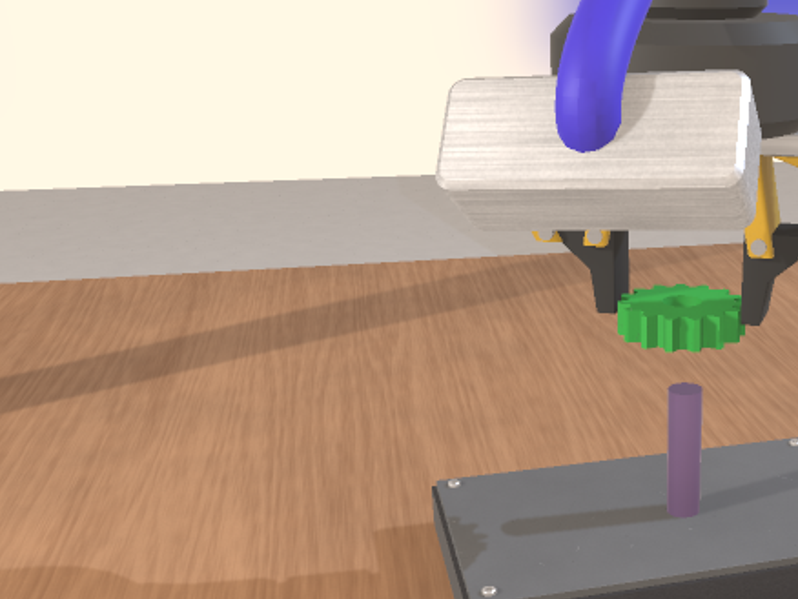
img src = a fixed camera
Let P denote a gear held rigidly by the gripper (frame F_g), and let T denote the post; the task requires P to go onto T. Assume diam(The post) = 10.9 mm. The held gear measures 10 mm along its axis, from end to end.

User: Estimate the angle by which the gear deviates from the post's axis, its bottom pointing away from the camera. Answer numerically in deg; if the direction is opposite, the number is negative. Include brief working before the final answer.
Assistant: If it were straight, the gear would be seen about 72° from end-on
It's seen about 72° from end-on
Its top leans 72 - 72 = 0°
=> 0

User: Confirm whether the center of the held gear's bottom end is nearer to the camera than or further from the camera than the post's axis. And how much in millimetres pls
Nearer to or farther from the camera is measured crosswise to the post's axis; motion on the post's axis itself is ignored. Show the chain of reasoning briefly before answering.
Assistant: Bottom at (681, 332), post at (685, 388)
Gap along the axis ≈ 20.2 mm
Pushed straight on, it lands at (680, 394)
Its miss has a component of 5.8 px nearer to the camera
Scale that way ≈ 1.15 px/mm
Offset = 5.8 / 1.15 = 5.0 mm
=> 5.0 mm nearer
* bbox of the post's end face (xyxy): [668, 382, 702, 395]
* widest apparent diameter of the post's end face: 35 px
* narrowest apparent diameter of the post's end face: 12 px
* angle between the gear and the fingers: 0°
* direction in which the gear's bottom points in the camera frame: [-0.01, 0.92, 0.39]
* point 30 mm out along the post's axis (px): (687, 296)
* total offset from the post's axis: 5.2 mm
